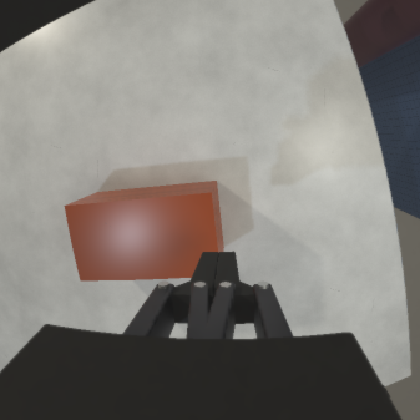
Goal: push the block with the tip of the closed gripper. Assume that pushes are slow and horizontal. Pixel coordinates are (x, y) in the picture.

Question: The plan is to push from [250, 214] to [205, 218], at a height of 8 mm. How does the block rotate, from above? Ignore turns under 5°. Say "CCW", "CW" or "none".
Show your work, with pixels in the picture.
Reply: In the picture, it goes mostly left.
The center of mass is at [149, 229]. Projected to the push's height, it's at [156, 222].
The push's line passes through the center of mass.
Pushing left, through the center of mass, slides it with almost no turn.
Answer: none
